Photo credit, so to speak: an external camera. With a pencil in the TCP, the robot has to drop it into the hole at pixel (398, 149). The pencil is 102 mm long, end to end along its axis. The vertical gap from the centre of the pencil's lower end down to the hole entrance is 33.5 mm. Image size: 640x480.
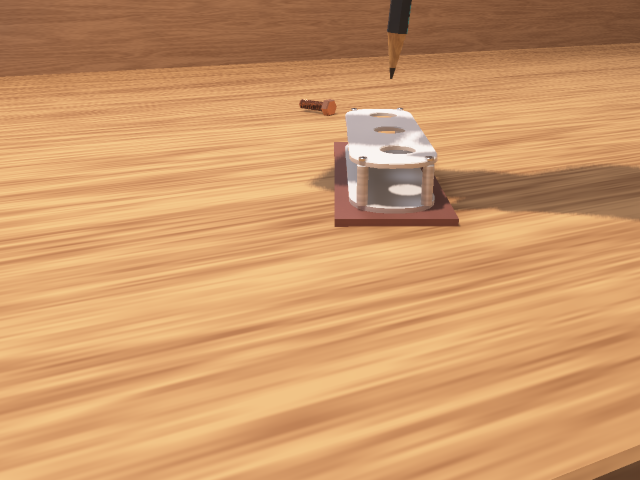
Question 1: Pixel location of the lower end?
(391, 78)
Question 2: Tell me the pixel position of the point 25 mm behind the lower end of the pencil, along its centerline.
(399, 14)
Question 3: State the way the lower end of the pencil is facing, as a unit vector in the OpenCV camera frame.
[-0.08, 0.90, 0.44]
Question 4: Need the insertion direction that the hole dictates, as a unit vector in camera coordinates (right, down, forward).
[0.01, 0.92, 0.39]
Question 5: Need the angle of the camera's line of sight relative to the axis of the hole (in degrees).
76 degrees
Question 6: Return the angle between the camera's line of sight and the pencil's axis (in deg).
80 degrees
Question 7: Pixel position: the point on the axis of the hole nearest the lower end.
(401, 74)
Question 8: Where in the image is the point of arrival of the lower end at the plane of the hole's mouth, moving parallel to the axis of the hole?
(388, 157)
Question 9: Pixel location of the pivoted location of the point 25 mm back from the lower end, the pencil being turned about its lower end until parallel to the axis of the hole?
(393, 14)
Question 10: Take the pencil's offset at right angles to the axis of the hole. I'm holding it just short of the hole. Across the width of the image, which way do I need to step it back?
To the right.
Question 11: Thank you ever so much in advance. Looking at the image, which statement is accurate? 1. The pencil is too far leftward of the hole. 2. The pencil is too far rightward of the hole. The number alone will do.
1
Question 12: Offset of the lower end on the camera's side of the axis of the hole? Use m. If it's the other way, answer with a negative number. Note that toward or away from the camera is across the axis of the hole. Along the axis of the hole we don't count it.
+0.015
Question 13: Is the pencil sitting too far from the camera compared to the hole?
No
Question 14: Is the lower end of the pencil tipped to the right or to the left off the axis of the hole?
left
